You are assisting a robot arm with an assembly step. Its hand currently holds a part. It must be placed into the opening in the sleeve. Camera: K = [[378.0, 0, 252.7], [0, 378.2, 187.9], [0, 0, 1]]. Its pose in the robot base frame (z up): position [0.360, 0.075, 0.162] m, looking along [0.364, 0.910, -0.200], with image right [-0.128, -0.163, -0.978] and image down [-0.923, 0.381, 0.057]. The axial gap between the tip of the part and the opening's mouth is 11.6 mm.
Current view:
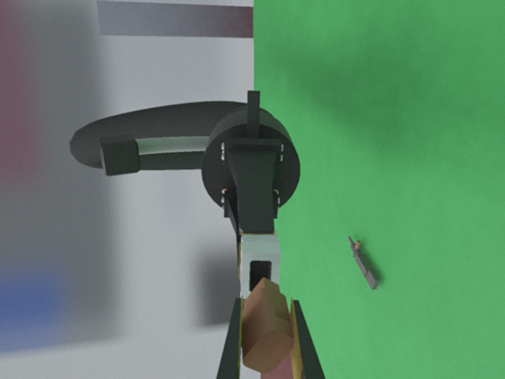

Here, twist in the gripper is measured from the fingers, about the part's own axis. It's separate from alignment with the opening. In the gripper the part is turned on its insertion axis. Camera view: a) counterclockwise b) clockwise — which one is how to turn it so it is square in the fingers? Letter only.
a
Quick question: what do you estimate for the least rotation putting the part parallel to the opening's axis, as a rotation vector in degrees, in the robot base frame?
[-1, 2, 2]
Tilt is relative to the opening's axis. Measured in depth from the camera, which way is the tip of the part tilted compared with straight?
Toward the camera
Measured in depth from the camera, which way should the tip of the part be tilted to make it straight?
Away from the camera
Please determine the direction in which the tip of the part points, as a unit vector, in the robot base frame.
[0.72, 0.68, -0.14]
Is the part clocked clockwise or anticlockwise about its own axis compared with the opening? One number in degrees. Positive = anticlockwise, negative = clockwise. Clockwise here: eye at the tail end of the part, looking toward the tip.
-31
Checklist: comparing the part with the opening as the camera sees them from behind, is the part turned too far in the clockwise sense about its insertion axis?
Yes
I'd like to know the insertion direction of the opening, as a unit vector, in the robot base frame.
[0.70, 0.69, -0.18]
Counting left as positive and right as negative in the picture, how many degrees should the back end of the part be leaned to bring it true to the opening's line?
2°
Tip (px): (261, 292)
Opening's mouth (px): (260, 276)
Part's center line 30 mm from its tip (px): (268, 346)
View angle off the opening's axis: 36 deg
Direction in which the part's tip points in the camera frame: [-0.07, -0.42, 0.91]
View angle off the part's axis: 41 deg
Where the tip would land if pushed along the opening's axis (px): (260, 277)
